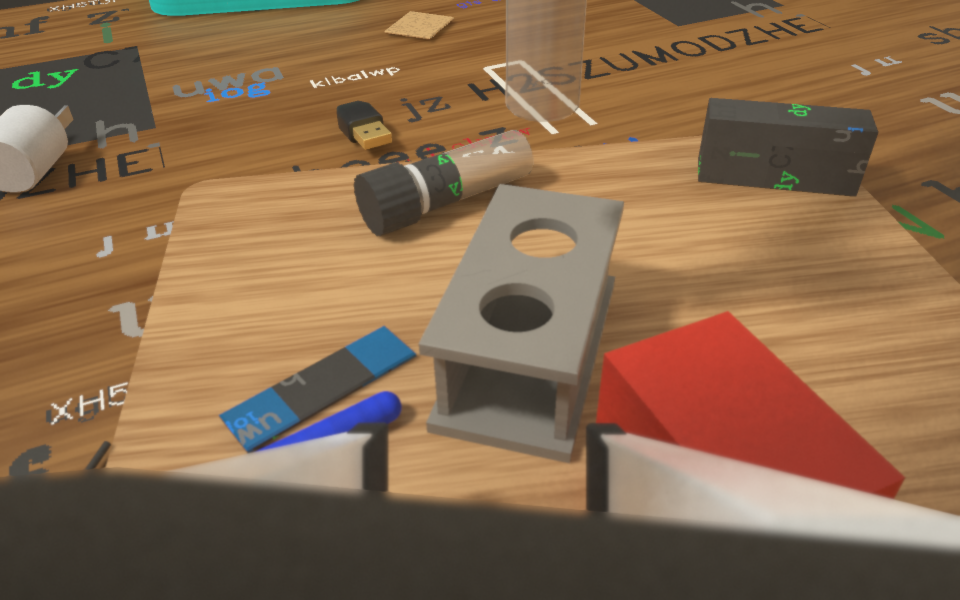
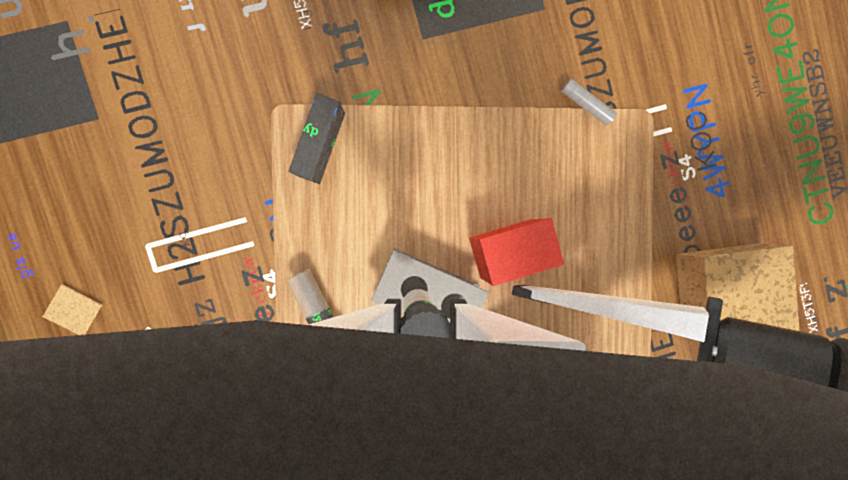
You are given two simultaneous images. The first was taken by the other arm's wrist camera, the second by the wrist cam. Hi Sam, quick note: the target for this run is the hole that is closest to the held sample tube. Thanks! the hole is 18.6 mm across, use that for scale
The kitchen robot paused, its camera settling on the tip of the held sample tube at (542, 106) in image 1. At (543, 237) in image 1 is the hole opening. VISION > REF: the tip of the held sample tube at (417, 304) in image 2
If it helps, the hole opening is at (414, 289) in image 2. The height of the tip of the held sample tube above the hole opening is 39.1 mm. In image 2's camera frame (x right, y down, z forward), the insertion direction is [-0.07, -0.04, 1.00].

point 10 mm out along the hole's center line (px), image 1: (545, 206)
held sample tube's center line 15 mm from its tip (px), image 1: (544, 45)
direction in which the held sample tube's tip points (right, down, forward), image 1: [0.02, 0.77, 0.64]
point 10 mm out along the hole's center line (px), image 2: (415, 292)
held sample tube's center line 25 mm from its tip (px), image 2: (420, 315)
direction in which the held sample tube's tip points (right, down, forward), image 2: [-0.07, -0.04, 1.00]
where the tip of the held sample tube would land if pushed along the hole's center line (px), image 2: (414, 292)
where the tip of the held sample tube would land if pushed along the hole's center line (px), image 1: (537, 238)
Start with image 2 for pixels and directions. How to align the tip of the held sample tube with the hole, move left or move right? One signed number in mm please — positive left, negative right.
0
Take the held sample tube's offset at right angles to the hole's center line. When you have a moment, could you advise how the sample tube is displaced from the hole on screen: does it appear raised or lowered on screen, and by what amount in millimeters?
Lowered, 2 mm
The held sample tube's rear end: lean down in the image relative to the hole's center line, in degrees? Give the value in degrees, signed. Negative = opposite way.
0
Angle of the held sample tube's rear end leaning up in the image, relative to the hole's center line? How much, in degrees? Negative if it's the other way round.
0
